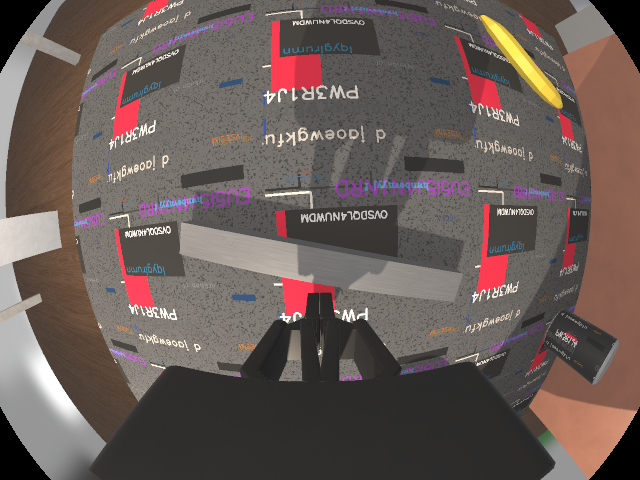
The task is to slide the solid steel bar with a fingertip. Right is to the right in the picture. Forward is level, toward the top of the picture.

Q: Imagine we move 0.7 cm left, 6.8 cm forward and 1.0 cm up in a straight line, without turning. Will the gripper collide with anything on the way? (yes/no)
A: yes
